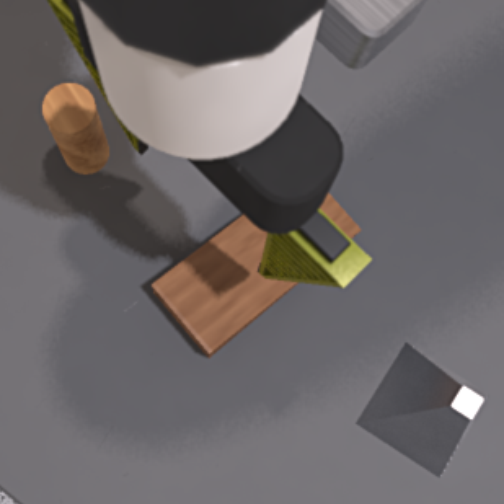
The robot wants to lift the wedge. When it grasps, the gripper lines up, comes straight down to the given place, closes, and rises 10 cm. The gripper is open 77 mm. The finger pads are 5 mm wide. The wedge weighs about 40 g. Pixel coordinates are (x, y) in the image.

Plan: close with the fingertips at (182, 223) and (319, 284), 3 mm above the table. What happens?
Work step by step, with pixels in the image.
Way in: clear.
The fingers overlap it by 14 mm from their tips.
Width at the pads: 47 mm
Once gripped, the pads press on it about 20° from head-on.
Weight: about 40 g
Center of mass: (238, 275), 15 mm horizontally from the middle of where it's gripped
The pads can hold that.
Answer: It's held firmly, and lifts cleanly.
